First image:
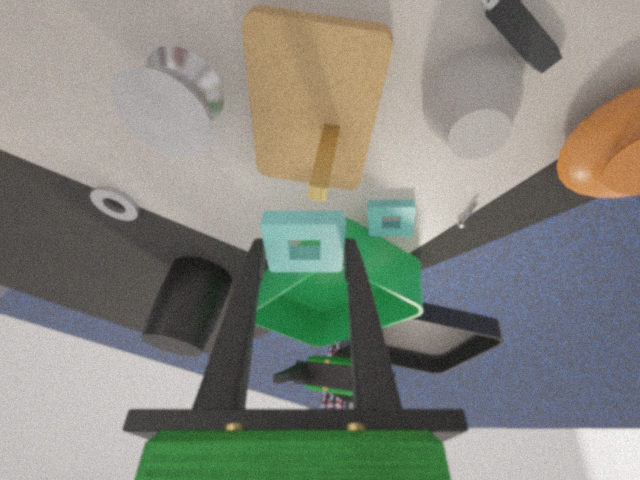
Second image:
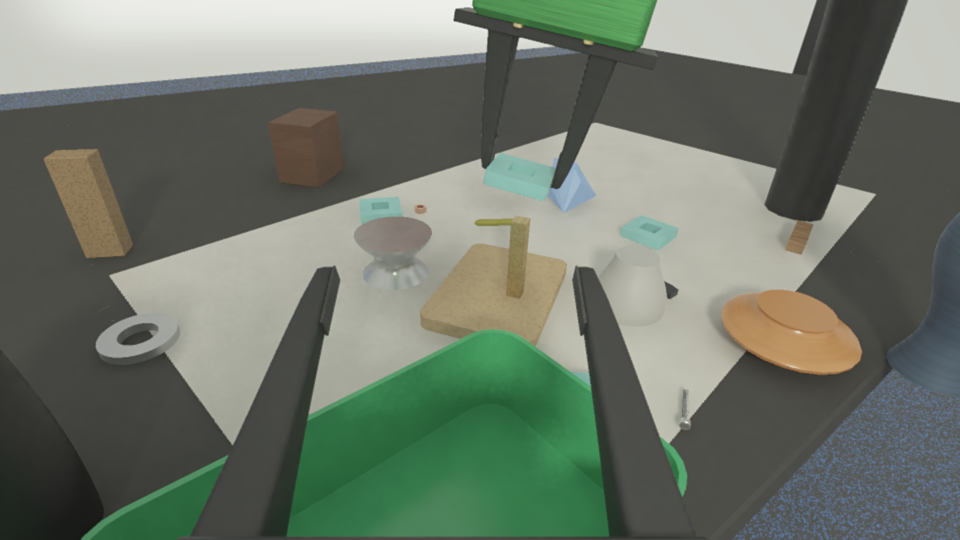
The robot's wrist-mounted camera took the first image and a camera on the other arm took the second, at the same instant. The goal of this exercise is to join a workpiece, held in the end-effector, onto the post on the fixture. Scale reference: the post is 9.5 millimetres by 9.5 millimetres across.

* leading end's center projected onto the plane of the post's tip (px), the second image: (516, 221)

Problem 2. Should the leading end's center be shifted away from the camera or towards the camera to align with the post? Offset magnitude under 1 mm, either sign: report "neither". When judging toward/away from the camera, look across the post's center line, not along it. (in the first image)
towards

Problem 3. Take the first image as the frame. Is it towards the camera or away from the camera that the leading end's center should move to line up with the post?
towards
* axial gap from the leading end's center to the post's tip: 25 mm

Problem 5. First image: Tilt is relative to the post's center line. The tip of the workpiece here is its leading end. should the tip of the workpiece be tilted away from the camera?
no

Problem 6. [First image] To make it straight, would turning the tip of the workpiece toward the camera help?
Yes
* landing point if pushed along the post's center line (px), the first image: (313, 198)
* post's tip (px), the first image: (317, 194)
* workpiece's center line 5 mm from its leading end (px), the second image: (521, 174)

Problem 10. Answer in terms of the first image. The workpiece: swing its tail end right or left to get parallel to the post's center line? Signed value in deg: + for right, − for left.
-8

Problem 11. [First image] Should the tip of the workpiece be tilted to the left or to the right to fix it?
The tip should be tilted to the right.
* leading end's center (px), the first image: (304, 236)
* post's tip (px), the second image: (520, 219)
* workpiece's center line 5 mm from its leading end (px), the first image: (304, 245)

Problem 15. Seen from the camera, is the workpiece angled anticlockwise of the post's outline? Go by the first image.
Yes
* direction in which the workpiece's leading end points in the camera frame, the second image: [-0.19, 0.83, 0.52]
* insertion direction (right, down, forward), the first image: [0.15, -0.79, 0.59]

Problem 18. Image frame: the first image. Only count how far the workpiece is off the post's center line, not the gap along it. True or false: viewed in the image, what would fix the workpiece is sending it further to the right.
True

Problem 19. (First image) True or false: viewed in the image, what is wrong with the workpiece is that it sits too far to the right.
False
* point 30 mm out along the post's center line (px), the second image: (524, 172)
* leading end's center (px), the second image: (519, 182)
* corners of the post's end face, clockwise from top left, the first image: (308, 185), (327, 189), (325, 202), (307, 199)
